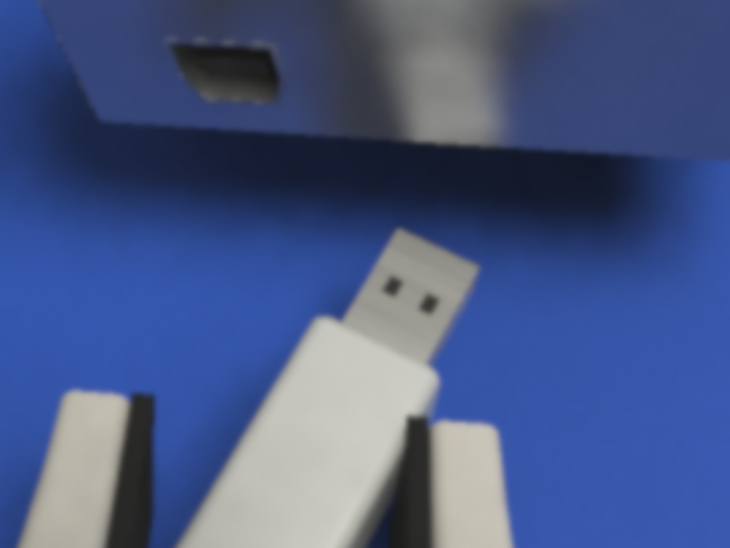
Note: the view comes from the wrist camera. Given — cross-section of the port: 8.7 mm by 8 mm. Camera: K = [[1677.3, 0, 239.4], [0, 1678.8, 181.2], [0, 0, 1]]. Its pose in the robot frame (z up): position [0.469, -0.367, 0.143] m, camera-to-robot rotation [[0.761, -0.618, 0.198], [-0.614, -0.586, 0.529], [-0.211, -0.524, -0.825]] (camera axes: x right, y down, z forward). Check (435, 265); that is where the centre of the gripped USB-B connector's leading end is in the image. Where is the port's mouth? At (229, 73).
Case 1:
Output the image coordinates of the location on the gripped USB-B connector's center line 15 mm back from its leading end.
(359, 399)
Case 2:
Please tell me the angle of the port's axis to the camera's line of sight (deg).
57
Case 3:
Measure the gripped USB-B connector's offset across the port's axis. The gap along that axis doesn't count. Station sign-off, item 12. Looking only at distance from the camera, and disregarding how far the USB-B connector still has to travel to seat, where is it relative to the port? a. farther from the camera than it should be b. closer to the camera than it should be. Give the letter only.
a
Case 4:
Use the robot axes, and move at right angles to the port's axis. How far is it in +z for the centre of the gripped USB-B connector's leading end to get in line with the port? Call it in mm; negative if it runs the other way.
+20.8
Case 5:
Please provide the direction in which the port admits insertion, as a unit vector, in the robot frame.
[0.78, 0.63, 0.00]
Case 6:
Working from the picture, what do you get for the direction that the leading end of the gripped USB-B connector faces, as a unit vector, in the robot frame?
[0.92, 0.37, -0.09]
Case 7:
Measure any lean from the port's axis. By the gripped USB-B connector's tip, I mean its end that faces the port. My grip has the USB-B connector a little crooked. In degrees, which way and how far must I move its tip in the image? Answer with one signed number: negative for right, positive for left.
18°
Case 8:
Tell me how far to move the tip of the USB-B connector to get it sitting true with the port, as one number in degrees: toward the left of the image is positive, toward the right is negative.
18°
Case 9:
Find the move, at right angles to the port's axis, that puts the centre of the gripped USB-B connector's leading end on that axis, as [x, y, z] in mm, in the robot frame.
[-10.0, 12.4, 20.8]
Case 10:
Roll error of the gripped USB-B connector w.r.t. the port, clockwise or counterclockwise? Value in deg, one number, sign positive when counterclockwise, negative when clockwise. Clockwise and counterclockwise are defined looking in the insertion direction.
-12
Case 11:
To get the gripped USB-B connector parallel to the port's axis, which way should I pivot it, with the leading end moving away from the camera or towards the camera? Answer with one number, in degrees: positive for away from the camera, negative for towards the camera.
-1
